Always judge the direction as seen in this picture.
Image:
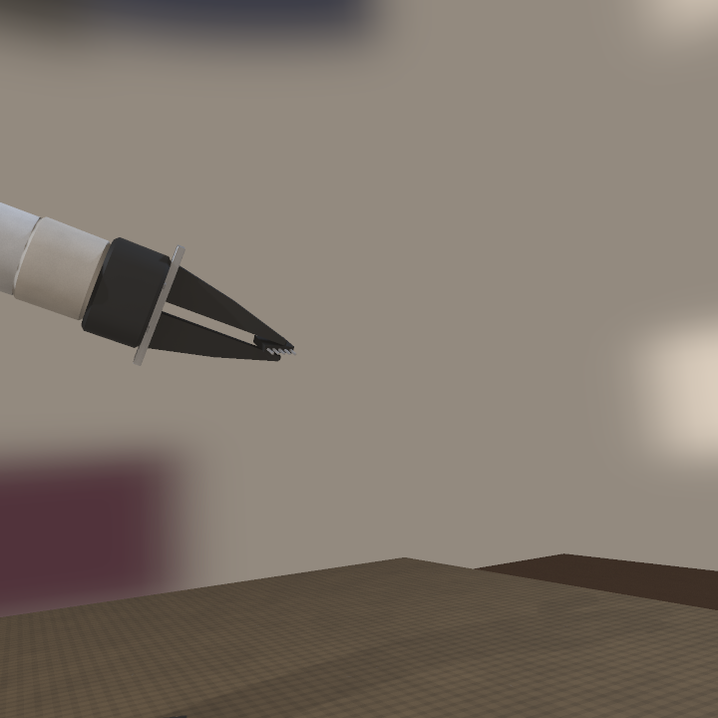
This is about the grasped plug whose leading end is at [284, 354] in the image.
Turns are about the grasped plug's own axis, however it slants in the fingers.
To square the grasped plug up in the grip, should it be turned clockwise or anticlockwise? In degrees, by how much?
clockwise, 13°
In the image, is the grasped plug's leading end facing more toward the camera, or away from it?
toward
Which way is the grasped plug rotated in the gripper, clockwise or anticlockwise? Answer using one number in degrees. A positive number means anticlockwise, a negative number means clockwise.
13
